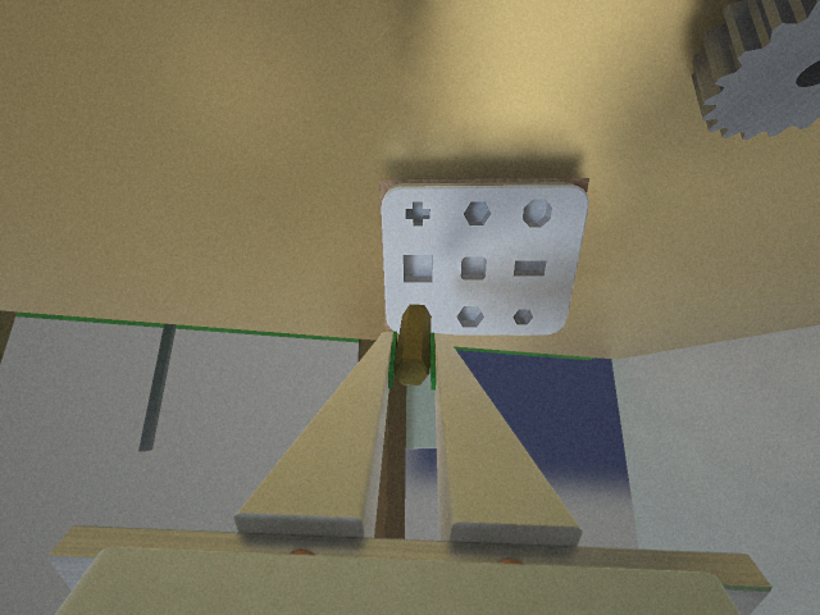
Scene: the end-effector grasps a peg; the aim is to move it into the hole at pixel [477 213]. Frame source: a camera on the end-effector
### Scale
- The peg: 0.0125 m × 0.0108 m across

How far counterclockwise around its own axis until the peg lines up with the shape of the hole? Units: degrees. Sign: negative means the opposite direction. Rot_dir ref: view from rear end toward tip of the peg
2

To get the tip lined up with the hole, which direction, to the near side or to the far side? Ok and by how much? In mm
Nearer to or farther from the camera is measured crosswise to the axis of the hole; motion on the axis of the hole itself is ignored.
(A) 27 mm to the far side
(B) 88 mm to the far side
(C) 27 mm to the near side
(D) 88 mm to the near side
C

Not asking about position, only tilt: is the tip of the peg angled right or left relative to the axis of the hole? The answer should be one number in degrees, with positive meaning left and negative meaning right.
-2

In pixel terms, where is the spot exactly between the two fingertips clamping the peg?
(413, 337)

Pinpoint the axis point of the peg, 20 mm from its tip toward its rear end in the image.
(414, 339)

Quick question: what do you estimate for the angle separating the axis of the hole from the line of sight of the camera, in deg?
15

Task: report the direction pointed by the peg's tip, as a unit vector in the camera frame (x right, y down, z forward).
[0.06, -0.45, 0.89]

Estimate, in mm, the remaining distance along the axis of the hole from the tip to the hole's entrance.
Unclear when looking along the axis: probably 26 to 46 mm. A side view would settle it.

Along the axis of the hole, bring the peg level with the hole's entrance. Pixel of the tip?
(417, 280)
